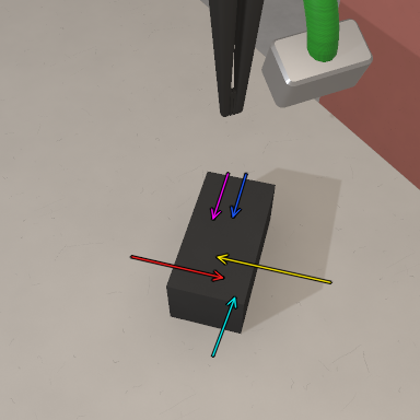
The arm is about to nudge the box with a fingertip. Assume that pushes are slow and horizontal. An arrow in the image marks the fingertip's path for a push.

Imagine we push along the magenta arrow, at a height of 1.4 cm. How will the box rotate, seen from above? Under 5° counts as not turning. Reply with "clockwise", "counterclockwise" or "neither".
counterclockwise
